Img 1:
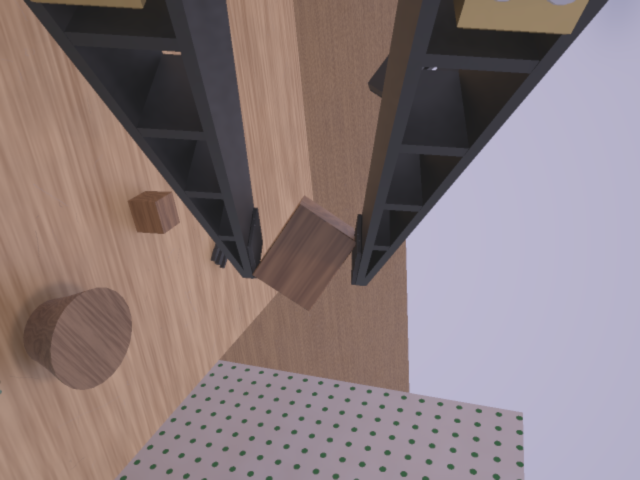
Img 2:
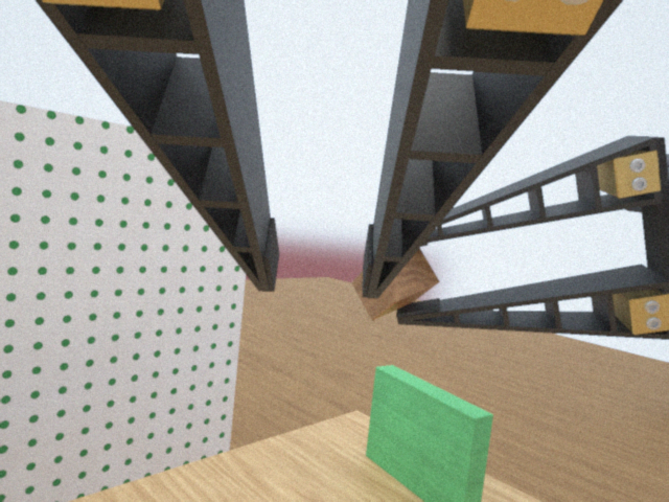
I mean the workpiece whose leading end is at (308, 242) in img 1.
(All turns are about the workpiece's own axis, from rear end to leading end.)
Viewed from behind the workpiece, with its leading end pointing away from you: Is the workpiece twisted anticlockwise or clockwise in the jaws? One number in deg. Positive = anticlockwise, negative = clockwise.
-31

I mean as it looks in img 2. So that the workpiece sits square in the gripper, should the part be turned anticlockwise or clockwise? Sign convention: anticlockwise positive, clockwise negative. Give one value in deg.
-31
